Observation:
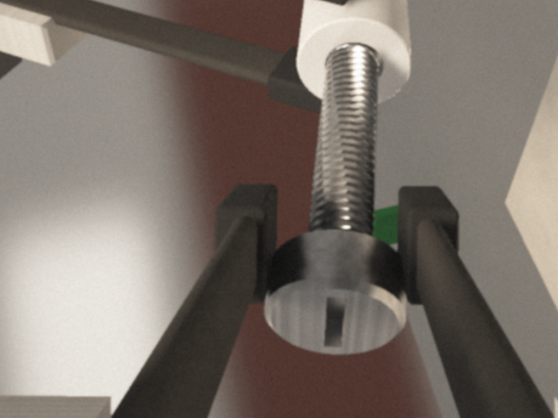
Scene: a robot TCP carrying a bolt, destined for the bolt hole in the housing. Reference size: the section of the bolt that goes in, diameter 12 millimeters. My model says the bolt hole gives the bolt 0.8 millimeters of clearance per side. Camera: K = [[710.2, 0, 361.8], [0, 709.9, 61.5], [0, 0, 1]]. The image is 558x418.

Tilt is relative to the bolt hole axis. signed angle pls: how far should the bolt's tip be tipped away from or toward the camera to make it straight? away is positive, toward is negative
+3°

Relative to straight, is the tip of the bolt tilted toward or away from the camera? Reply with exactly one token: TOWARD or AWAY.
TOWARD

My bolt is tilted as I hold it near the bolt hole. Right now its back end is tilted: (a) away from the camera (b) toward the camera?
a

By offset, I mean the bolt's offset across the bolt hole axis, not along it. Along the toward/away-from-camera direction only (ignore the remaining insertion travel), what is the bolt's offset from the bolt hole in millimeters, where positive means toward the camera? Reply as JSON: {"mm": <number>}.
{"mm": 2.4}

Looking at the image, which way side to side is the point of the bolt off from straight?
Right

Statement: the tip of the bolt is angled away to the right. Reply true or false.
true

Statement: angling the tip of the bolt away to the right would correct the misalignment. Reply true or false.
false
